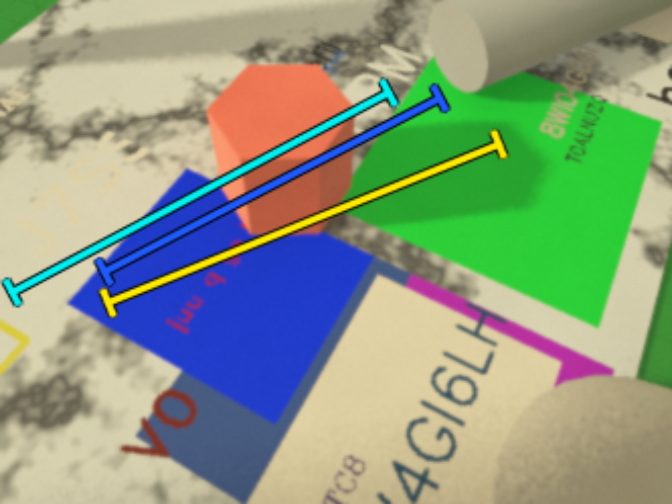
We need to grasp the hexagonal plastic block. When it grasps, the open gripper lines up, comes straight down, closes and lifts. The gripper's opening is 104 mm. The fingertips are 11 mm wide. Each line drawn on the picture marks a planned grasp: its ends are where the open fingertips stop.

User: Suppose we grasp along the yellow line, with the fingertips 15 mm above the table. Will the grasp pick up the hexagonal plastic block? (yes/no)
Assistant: no
